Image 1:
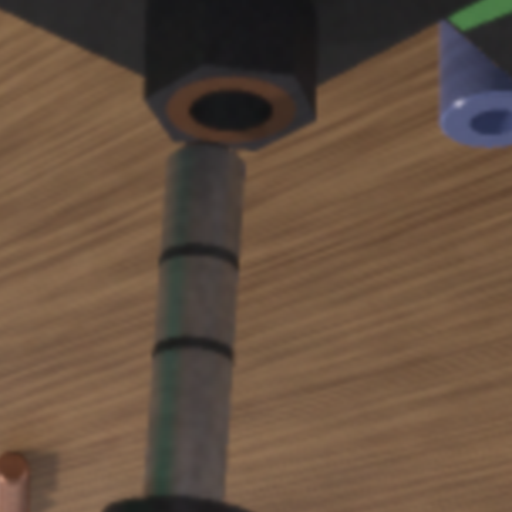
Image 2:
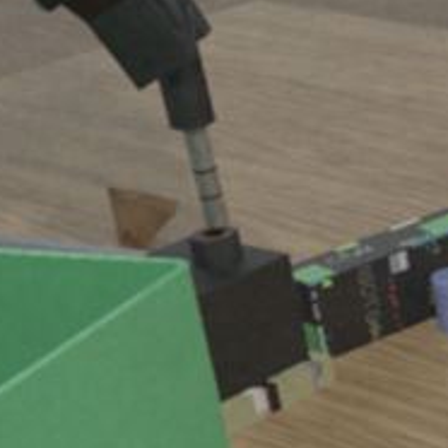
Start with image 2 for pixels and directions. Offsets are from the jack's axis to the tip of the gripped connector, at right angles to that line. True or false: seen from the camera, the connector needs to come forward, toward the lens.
False
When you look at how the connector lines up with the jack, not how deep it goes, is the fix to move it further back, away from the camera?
Yes
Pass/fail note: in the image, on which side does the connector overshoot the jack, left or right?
Right
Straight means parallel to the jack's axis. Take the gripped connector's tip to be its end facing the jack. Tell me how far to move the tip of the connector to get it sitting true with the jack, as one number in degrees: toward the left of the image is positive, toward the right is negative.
2°
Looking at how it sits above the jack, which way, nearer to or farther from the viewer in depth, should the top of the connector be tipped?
Away from the viewer
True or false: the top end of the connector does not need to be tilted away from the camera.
False
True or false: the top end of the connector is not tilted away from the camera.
True
